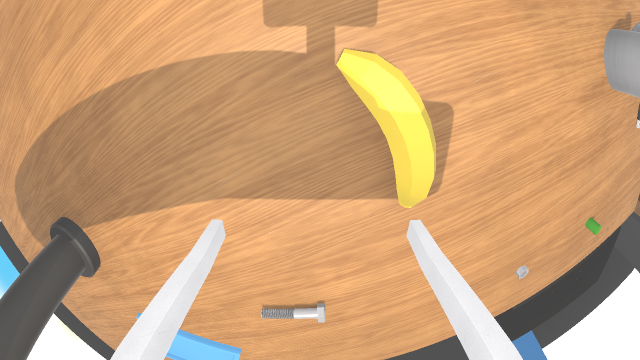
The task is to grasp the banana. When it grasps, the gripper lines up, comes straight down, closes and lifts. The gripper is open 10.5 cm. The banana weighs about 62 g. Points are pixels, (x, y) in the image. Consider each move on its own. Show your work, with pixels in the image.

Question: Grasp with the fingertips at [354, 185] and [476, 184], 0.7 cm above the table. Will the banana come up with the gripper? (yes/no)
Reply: Way in: clear.
The fingers overlap it by 1.8 cm from their tips.
Width at the pads: 2.7 cm
Once gripped, the pads press on it about 10° from head-on.
Weight: about 62 g
Center of mass: [402, 131], 4.6 cm horizontally from the middle of where it's gripped
The pads can hold that.
Answer: yes

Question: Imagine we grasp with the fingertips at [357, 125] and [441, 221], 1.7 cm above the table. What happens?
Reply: Way in: clear.
The fingers overlap it by 1.1 cm from their tips.
They meet a corner or a slope.
That's too steep for friction to hold.
Answer: It slips out of the fingers as they lift.

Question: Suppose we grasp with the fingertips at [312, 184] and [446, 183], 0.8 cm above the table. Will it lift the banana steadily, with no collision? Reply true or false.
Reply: Way in: clear.
The fingers overlap it by 1.8 cm from their tips.
Width at the pads: 2.8 cm
Once gripped, the pads press on it about 10° from head-on.
Weight: about 62 g
Center of mass: [402, 131], 4.5 cm horizontally from the middle of where it's gripped
The pads can hold that.
Answer: true

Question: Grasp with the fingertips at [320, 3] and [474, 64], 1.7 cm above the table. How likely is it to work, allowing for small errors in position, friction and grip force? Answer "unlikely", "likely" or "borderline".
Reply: Way in: clear.
Between the pads: nothing. They close 1.7 cm to the side of it.
Answer: unlikely

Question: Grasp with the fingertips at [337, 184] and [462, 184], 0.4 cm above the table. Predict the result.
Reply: Way in: clear.
The fingers overlap it by 2.0 cm from their tips.
Width at the pads: 2.7 cm
Once gripped, the pads press on it about 10° from head-on.
Weight: about 62 g
Center of mass: [402, 131], 4.7 cm horizontally from the middle of where it's gripped
The pads can hold that.
Answer: It's held firmly, and lifts cleanly.
